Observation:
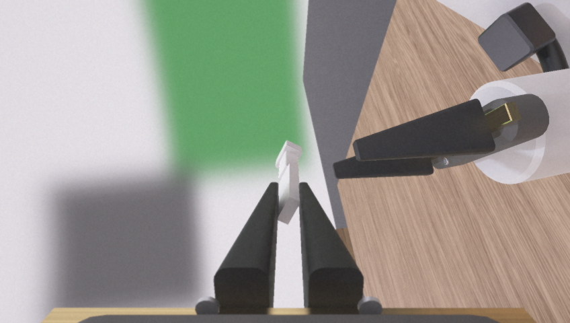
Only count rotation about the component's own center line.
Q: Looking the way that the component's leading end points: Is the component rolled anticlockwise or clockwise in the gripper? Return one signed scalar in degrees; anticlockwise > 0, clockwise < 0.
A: -26
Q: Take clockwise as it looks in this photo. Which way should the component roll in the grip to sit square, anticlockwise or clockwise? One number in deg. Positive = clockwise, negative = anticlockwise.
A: -26
